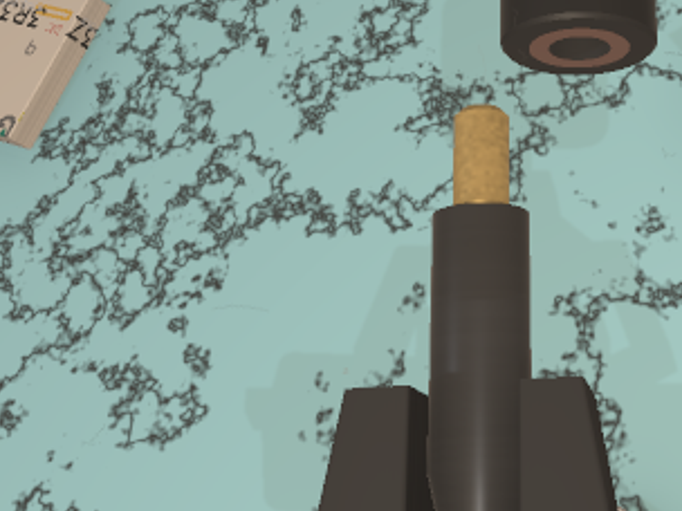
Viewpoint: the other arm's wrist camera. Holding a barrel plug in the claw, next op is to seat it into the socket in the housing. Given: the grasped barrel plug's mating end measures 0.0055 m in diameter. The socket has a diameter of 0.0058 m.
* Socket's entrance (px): x=579, y=48
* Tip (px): x=481, y=110
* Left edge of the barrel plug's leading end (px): x=462, y=110
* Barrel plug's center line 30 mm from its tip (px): x=480, y=415
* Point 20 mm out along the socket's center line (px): x=584, y=262
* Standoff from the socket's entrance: 0.8 mm
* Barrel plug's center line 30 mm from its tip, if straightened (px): x=478, y=415

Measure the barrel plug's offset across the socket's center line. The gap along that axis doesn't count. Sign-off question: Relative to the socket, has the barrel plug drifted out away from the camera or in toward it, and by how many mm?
Out away from the camera, 14.3 mm

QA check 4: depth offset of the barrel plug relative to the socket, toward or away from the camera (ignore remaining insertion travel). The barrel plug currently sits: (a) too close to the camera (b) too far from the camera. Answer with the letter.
b

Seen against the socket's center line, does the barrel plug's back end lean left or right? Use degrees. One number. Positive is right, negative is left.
0.4

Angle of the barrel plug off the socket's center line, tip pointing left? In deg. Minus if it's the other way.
0.4

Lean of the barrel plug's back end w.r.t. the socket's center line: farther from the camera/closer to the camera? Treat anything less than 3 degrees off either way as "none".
none
